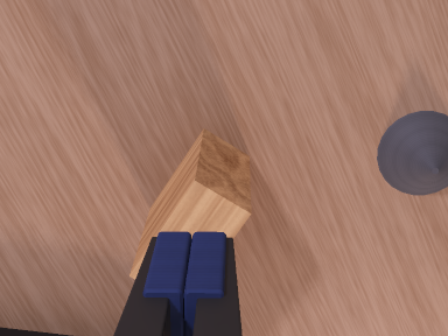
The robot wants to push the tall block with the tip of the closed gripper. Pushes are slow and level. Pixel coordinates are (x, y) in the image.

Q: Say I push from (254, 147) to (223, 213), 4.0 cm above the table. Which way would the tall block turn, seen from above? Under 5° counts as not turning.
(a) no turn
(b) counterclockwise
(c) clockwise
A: c
